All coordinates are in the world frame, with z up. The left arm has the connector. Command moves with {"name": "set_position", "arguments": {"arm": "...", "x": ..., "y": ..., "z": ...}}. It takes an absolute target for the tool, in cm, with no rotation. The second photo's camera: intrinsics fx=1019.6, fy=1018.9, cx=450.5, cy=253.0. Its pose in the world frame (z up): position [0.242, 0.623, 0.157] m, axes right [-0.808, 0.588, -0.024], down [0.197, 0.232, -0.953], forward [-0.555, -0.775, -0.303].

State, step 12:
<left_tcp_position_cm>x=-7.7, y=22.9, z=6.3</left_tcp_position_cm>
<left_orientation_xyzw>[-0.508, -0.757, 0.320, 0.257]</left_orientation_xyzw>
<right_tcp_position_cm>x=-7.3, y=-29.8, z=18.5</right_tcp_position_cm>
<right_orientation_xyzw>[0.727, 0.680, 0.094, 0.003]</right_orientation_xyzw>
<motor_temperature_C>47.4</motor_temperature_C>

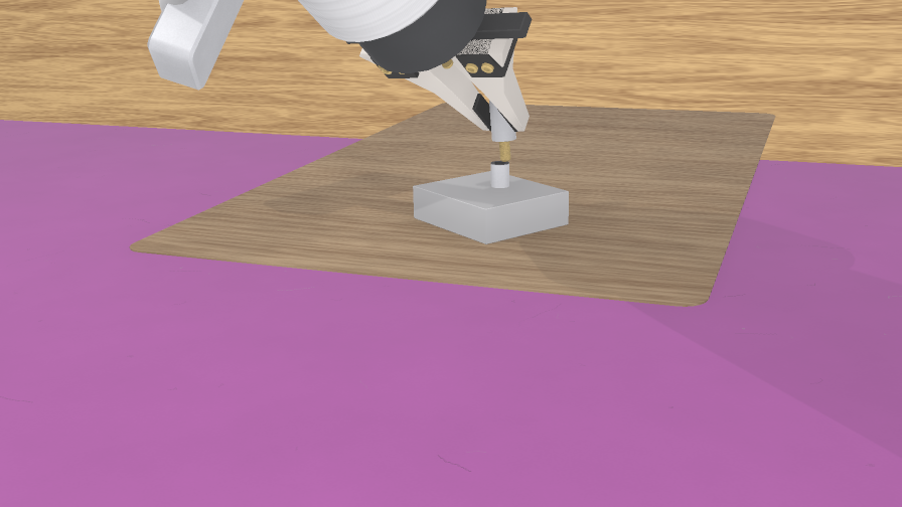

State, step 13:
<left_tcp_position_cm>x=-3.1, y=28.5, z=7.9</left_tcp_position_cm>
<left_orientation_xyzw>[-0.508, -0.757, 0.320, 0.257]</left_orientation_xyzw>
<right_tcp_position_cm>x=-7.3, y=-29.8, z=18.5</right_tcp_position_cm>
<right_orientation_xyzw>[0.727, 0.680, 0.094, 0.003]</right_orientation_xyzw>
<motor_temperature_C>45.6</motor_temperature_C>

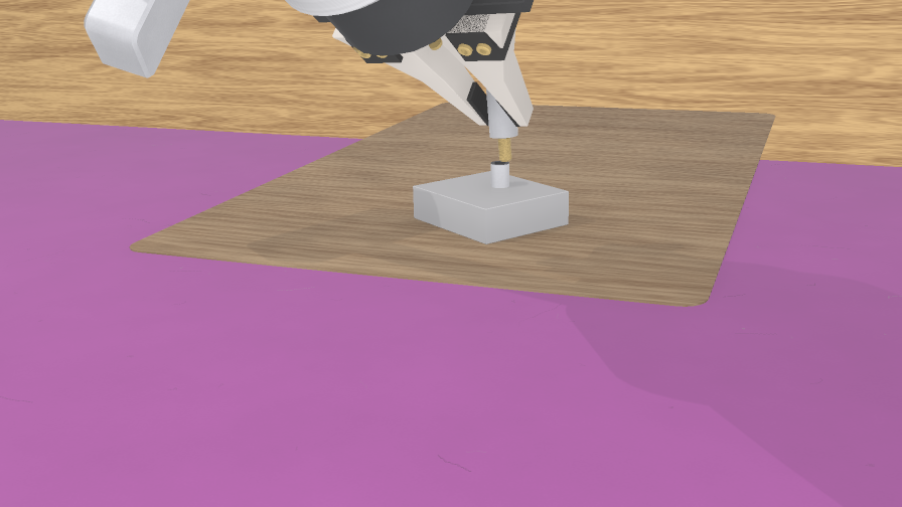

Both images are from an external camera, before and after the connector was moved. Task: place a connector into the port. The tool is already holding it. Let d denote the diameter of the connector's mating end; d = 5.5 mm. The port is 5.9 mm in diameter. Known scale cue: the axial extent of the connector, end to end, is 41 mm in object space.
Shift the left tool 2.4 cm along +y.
{"name": "set_position", "arguments": {"arm": "left", "x": -3.1, "y": 30.9, "z": 7.9}}
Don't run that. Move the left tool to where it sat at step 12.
{"name": "set_position", "arguments": {"arm": "left", "x": -7.7, "y": 22.9, "z": 6.3}}
